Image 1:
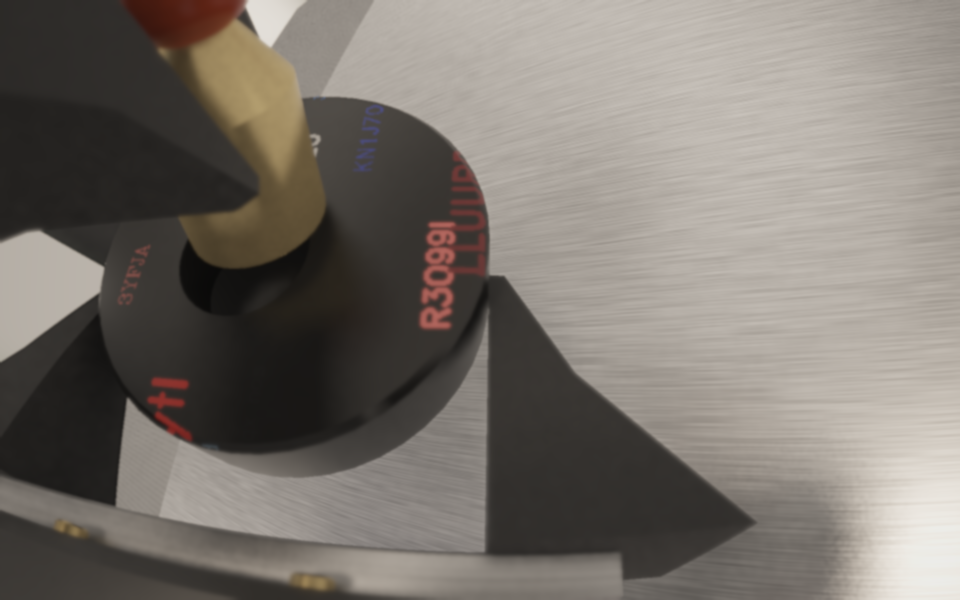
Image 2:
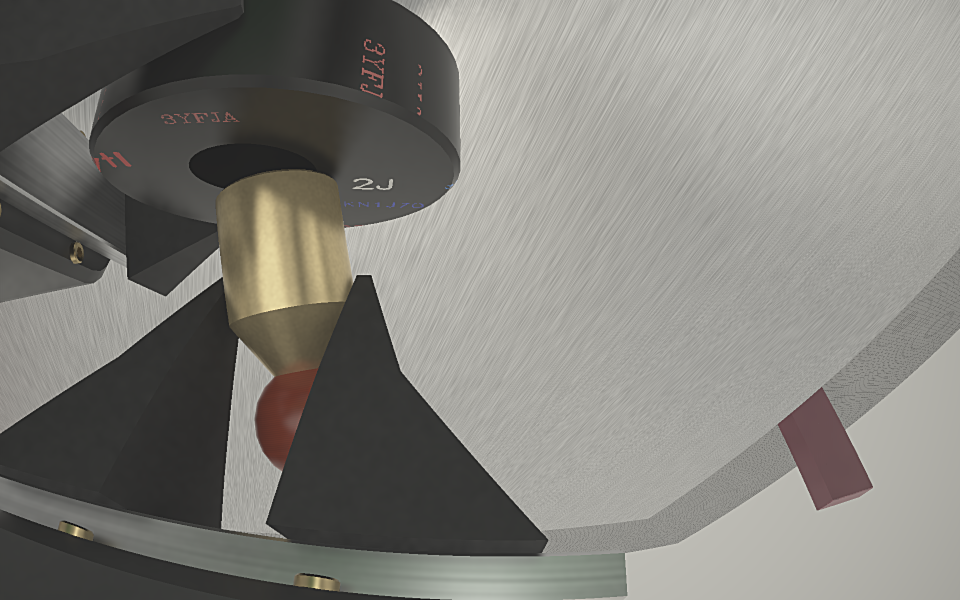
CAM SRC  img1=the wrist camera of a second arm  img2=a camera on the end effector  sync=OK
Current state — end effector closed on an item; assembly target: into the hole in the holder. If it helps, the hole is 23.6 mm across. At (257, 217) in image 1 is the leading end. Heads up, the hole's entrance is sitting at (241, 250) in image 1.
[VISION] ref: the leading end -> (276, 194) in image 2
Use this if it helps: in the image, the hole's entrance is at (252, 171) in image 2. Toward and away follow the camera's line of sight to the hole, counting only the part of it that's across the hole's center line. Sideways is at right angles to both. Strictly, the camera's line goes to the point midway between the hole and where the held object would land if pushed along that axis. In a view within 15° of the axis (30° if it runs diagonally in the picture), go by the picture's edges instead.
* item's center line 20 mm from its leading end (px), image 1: (219, 110)
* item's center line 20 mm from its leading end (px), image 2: (291, 301)
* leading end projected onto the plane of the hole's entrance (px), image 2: (277, 177)
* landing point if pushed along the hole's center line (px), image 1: (264, 228)
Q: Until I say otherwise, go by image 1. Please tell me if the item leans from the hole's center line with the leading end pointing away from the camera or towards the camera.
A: towards
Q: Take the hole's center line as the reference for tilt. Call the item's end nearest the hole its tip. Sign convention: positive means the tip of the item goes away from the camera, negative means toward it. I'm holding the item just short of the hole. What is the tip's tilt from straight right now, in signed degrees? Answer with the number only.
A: -8
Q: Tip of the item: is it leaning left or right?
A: Left.
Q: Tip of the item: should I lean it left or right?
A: Right.
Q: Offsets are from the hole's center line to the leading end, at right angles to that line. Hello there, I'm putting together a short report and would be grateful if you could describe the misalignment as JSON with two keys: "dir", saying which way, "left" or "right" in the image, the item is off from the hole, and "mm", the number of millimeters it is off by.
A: {"dir": "right", "mm": 5.1}
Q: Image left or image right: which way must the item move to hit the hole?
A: Image left
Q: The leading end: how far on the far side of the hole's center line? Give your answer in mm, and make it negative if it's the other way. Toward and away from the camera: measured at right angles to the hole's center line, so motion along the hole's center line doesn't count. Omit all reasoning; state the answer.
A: +1.3
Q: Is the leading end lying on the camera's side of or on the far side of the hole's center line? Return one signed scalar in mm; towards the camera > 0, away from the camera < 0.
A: -1.3
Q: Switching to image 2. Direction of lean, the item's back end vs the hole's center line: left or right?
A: right
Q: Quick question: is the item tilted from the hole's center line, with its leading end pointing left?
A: yes
